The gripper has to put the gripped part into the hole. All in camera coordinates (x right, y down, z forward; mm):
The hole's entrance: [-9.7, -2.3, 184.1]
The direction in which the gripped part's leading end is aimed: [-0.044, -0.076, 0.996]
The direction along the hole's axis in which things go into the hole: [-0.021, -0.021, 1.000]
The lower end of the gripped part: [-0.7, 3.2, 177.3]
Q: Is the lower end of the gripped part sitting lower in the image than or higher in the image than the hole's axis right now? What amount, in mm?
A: 5.4 mm lower
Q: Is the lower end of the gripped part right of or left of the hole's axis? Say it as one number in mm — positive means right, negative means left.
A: 8.8
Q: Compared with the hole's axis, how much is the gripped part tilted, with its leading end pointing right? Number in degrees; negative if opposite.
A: -1
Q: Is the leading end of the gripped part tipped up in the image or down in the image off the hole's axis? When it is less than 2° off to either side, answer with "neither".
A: Up
